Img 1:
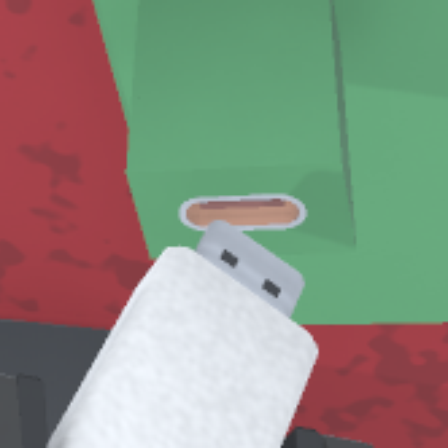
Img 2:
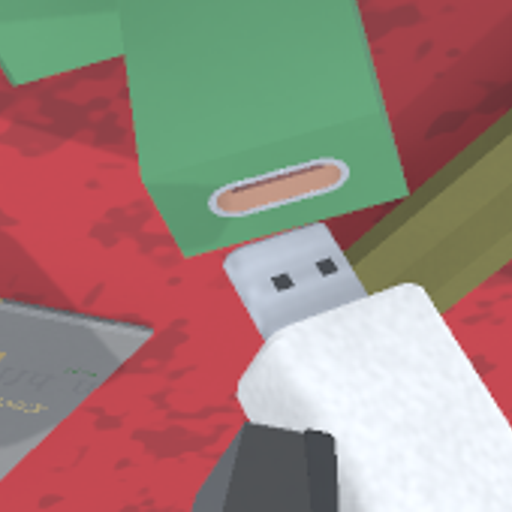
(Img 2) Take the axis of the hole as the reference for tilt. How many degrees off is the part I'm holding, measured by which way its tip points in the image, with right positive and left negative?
-19°

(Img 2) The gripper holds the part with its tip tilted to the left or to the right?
The tip is tilted to the left.

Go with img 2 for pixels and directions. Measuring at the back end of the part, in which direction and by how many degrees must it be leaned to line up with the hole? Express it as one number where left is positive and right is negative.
+19°

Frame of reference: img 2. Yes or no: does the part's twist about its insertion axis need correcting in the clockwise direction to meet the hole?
No

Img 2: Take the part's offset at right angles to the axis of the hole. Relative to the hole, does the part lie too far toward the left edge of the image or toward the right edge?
It lies too far toward the left edge.

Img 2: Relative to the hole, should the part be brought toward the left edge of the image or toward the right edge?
It should be brought toward the right edge.

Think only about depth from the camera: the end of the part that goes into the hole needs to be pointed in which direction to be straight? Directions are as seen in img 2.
Away from the camera

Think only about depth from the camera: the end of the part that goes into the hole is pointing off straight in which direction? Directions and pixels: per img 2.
Toward the camera

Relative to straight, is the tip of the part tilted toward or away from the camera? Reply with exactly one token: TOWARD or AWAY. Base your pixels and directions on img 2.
TOWARD
